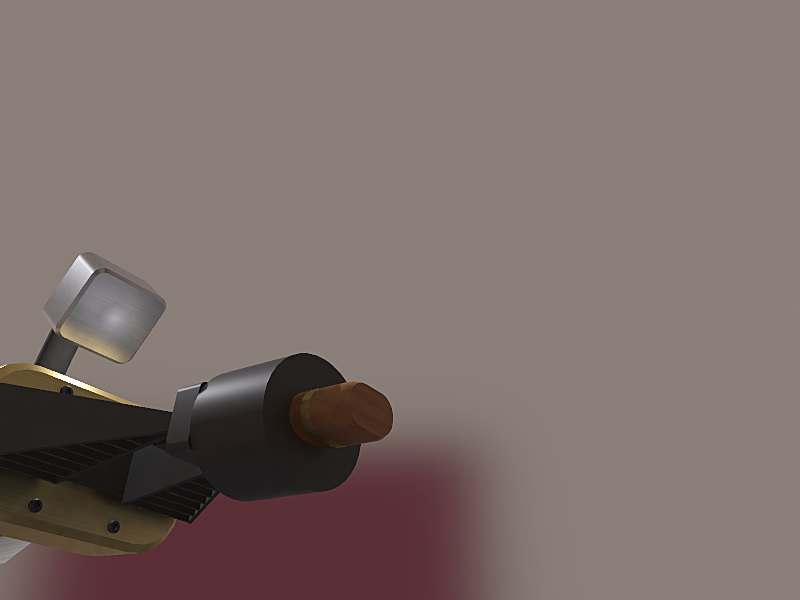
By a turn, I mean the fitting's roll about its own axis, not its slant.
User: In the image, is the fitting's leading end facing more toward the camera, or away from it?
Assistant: Toward
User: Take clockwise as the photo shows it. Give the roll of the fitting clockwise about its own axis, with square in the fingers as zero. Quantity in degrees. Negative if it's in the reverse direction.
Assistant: +2
